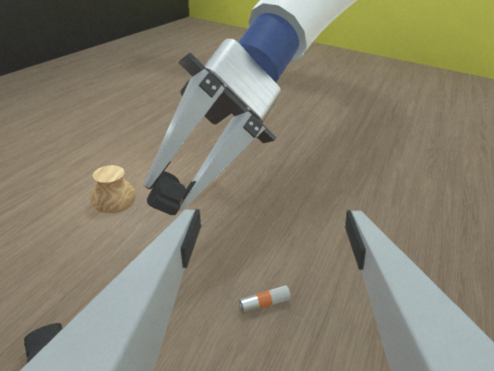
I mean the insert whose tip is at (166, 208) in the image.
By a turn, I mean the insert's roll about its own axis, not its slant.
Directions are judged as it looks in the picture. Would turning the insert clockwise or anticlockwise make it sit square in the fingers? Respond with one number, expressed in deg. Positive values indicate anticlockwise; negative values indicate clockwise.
-13
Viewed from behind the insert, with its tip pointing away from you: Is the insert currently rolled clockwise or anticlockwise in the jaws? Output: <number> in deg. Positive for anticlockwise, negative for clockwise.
-13
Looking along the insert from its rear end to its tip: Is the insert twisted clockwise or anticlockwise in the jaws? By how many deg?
13° clockwise
